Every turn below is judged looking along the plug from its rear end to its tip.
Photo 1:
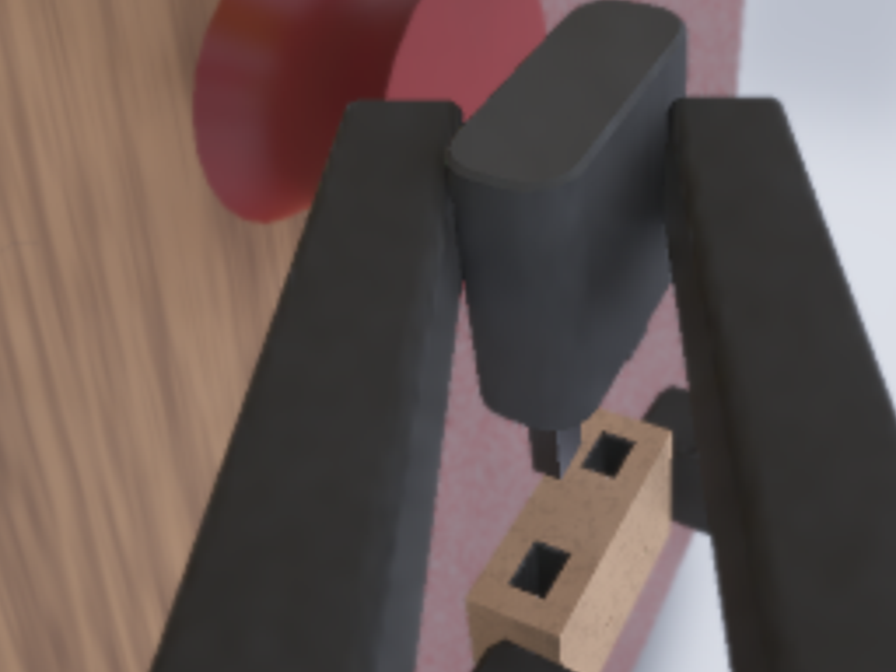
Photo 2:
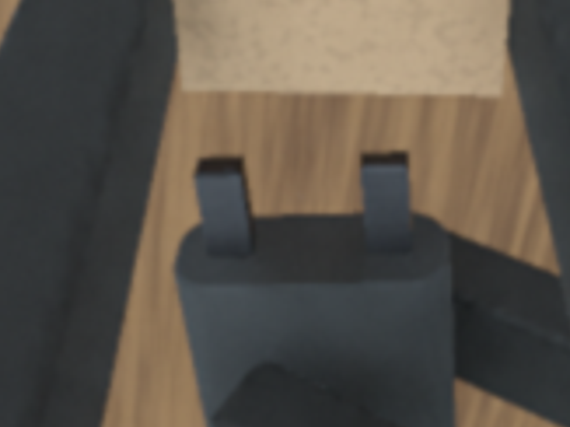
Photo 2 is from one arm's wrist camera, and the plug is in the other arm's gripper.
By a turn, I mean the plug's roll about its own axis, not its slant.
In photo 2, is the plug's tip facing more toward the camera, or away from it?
Toward
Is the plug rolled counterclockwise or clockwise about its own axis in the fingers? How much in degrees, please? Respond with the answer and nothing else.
26.3° clockwise
